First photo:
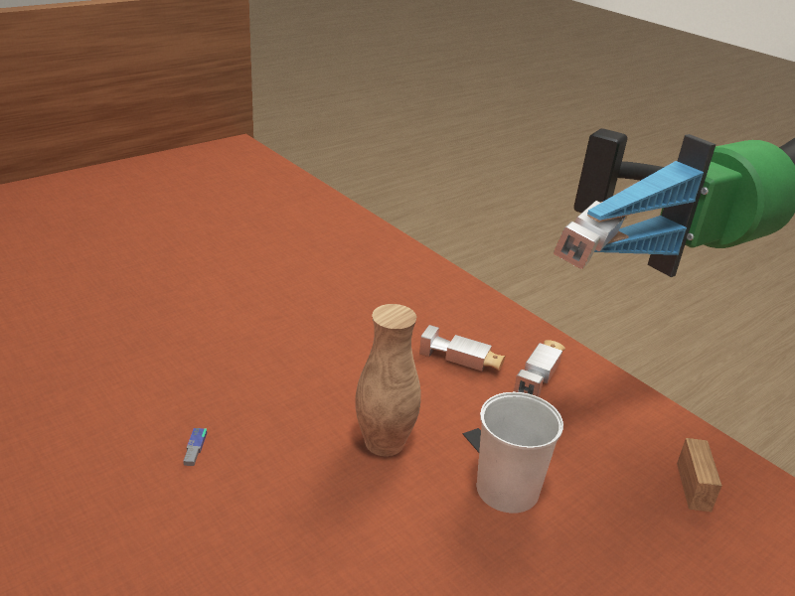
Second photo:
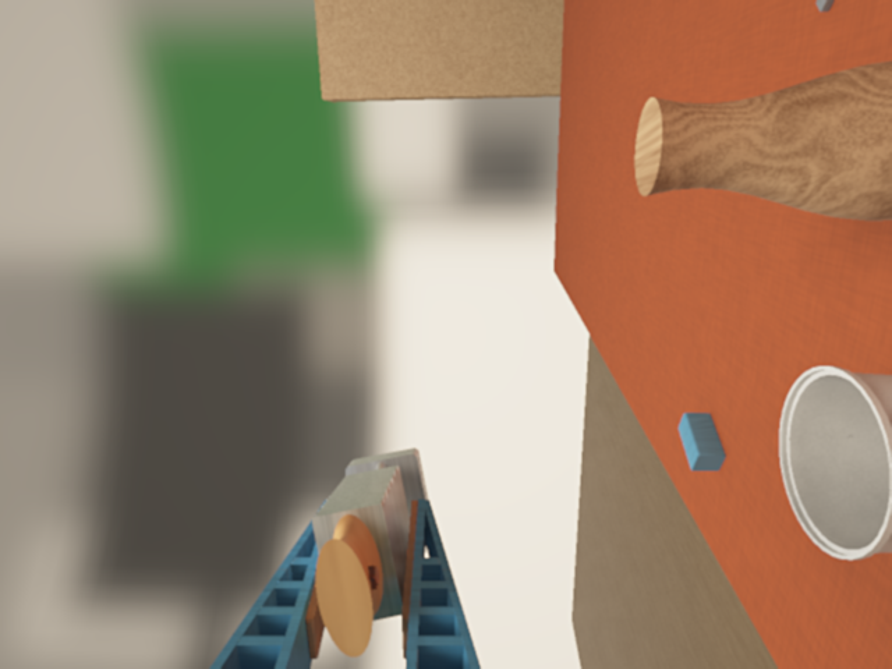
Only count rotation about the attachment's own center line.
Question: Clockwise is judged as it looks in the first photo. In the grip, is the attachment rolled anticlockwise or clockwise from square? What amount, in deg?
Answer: clockwise, 11°
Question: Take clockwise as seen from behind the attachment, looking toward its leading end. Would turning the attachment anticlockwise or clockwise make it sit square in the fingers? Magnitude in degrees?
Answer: clockwise, 11°
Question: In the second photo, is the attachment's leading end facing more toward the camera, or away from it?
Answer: away
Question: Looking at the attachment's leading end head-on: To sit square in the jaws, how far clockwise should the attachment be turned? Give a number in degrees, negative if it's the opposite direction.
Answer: -11
